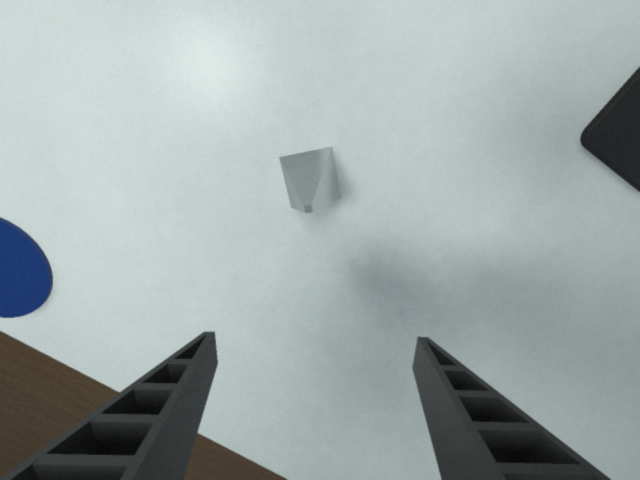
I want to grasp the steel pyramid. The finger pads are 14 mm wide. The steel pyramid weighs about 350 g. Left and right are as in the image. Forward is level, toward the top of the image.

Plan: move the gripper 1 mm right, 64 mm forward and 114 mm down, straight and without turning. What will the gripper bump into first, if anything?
Nothing

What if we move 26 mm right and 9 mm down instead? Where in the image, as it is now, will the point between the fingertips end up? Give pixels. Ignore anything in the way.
[384, 333]

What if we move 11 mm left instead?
[286, 350]
